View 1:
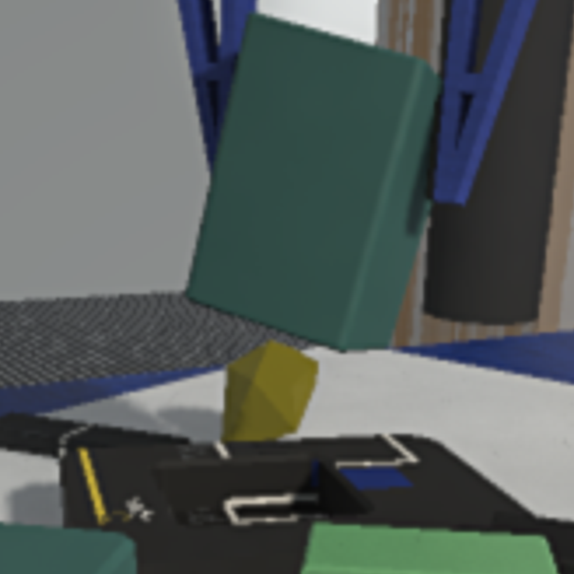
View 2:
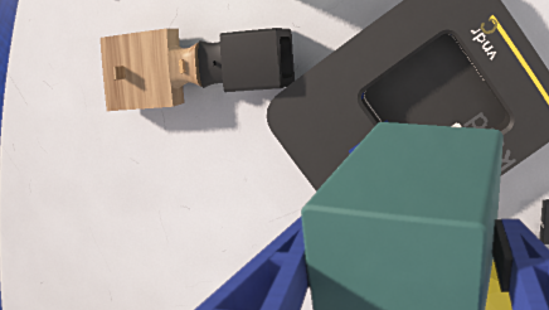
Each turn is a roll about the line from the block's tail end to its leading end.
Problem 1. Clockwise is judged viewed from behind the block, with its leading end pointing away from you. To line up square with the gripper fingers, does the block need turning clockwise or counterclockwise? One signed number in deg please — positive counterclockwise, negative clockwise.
-1

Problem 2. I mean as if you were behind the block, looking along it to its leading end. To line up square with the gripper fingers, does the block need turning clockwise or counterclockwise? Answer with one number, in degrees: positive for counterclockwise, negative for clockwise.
-1
